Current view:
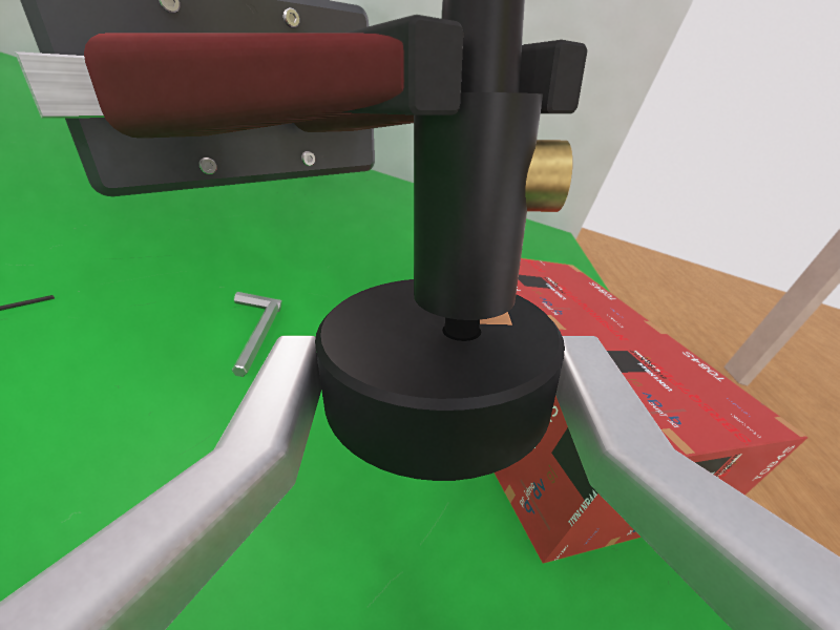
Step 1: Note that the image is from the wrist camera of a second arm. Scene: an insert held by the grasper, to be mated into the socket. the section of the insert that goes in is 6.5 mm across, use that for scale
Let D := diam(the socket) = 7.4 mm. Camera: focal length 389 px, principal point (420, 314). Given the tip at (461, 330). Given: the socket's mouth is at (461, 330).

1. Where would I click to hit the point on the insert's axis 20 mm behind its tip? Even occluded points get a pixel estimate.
(468, 226)
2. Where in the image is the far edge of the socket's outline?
(462, 321)
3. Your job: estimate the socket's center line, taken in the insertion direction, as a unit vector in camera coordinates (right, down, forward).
[-0.01, 0.88, 0.47]
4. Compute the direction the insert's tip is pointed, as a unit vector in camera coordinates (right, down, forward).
[-0.01, 0.88, 0.47]
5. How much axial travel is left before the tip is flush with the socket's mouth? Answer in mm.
0.2 mm
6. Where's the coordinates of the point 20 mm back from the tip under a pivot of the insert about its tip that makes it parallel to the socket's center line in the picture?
(468, 226)
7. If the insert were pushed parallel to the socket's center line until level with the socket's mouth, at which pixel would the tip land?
(461, 330)
